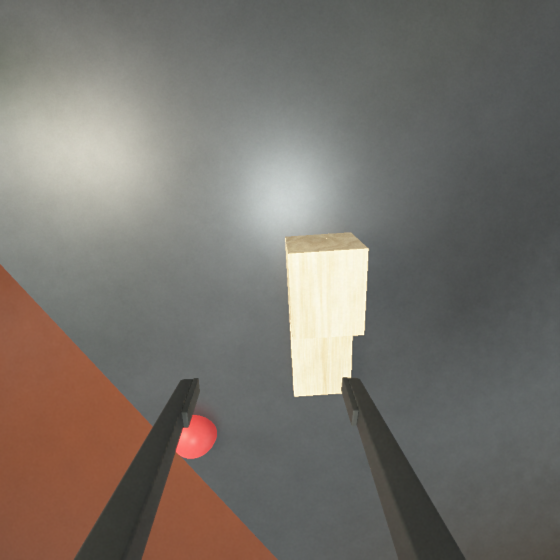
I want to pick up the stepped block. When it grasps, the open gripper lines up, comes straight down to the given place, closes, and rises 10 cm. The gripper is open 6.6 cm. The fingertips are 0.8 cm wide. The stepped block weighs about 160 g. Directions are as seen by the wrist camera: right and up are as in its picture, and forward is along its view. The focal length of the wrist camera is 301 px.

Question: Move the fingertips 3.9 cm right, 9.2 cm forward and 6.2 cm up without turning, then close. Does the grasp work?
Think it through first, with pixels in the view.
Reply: Open fingertips: (282, 262) and (367, 262)
Their height above the table: 2.6 cm
Way in: clear.
The fingers overlap it by 2.3 cm from their tips.
Width at the pads: 5.4 cm
Once gripped, the pads press on it head-on.
Weight: about 160 g
Center of mass: (322, 306), 4.1 cm horizontally from the middle of where it's gripped
The pads can hold that.
Answer: Yes
